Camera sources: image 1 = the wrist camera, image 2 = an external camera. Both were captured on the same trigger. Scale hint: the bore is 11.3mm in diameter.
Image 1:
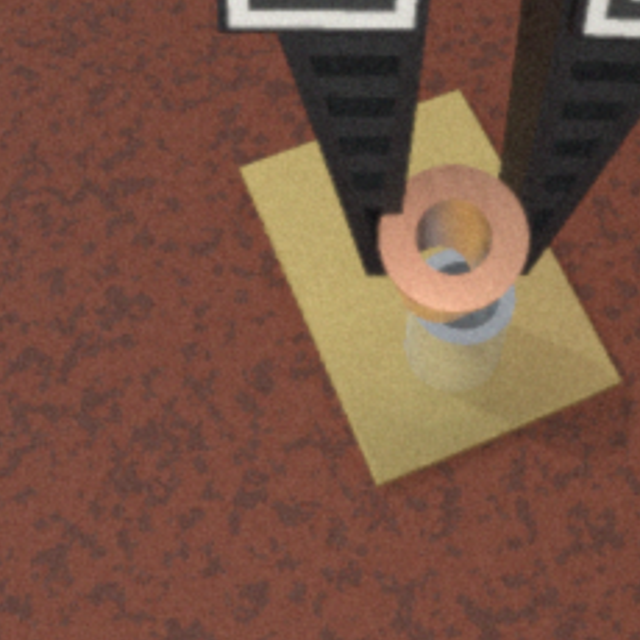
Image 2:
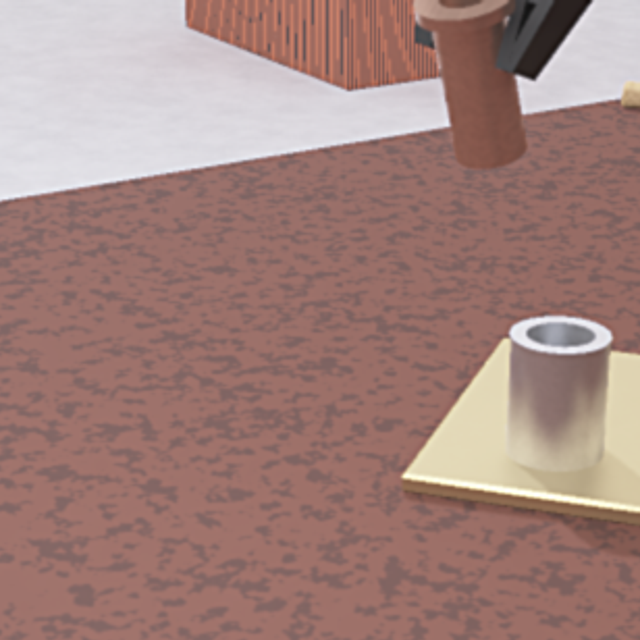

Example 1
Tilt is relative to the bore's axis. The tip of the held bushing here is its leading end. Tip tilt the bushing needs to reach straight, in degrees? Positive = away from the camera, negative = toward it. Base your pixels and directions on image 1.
-17°
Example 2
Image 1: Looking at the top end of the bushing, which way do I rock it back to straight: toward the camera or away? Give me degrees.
Away from the camera, 17°
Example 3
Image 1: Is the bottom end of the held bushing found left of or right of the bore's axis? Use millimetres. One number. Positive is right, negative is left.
-3.4
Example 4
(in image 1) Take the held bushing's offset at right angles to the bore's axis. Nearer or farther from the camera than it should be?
nearer
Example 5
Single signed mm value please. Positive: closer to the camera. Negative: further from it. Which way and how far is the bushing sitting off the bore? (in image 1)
13.2
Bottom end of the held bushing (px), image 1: (440, 277)
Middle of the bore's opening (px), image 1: (462, 295)
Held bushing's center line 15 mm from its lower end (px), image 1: (447, 255)
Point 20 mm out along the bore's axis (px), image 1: (474, 231)
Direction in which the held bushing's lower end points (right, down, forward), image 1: [0.11, 0.18, 0.98]
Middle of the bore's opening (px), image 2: (560, 334)
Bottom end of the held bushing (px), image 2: (491, 150)
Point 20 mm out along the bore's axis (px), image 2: (567, 212)
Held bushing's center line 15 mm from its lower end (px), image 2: (475, 59)
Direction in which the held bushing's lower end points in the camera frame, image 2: [0.17, 0.77, 0.61]
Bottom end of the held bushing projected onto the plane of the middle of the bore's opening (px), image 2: (484, 346)
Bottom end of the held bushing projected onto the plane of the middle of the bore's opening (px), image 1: (426, 371)
